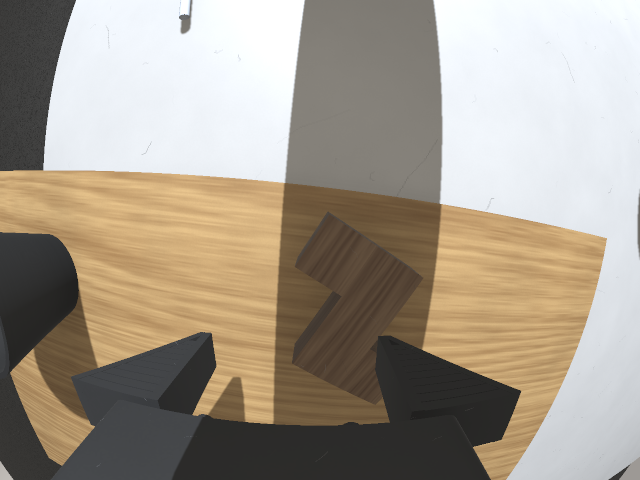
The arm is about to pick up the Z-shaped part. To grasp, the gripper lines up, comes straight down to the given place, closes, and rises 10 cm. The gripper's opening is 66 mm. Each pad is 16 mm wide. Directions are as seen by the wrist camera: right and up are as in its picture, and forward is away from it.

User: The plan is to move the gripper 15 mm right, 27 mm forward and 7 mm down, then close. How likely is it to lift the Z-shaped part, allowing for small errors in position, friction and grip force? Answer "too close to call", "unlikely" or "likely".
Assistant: too close to call
